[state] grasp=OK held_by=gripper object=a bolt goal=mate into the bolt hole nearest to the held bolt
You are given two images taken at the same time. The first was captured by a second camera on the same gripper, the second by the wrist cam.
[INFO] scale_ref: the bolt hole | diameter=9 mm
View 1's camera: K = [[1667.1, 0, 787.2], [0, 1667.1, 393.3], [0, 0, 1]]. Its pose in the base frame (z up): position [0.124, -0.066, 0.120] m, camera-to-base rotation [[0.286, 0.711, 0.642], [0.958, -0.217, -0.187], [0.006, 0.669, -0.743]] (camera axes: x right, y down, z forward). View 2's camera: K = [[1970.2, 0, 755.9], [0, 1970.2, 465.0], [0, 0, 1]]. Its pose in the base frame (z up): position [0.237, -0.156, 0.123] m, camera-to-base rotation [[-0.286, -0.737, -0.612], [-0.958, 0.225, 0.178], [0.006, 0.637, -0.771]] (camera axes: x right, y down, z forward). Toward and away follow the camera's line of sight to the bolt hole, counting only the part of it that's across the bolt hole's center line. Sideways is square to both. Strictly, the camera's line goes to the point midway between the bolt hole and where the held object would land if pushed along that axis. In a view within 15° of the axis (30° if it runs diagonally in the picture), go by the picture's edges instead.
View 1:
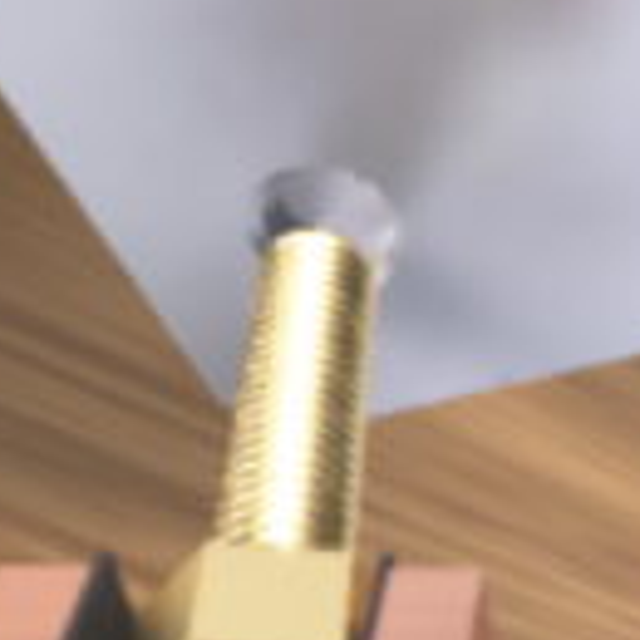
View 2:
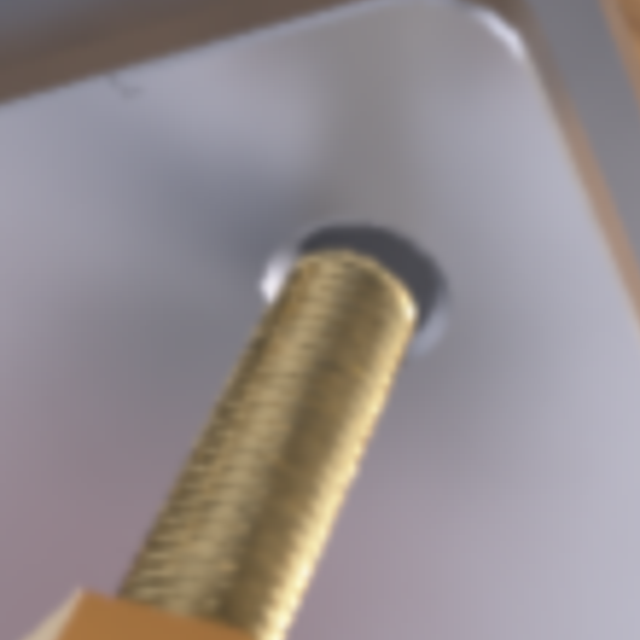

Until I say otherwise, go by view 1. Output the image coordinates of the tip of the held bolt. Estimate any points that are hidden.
(319, 275)
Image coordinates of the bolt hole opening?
(325, 231)
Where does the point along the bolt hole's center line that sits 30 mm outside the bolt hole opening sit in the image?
(216, 555)
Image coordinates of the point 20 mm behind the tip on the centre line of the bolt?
(292, 481)
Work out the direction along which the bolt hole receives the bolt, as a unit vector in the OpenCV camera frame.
[-0.01, -0.67, 0.74]
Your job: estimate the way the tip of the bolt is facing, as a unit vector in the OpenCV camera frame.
[-0.13, -0.66, 0.74]
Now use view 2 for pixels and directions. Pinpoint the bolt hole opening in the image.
(358, 295)
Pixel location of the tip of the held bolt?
(347, 306)
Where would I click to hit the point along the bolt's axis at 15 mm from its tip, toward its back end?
(267, 474)
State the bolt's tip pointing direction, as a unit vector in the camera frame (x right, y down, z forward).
[0.11, -0.64, 0.76]
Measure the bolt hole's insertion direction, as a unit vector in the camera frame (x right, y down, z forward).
[-0.01, -0.64, 0.77]
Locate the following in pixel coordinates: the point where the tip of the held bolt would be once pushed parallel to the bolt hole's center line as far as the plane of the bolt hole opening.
(355, 275)
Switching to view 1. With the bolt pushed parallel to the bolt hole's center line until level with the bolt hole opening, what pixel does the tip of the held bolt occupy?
(328, 247)
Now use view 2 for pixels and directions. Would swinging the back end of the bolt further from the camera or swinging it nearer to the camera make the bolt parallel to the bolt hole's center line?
nearer
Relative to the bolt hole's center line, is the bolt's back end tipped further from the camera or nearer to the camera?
further
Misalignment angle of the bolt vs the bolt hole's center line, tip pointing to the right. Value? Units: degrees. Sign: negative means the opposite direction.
6
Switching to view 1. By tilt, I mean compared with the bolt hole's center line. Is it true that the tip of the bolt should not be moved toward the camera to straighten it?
No
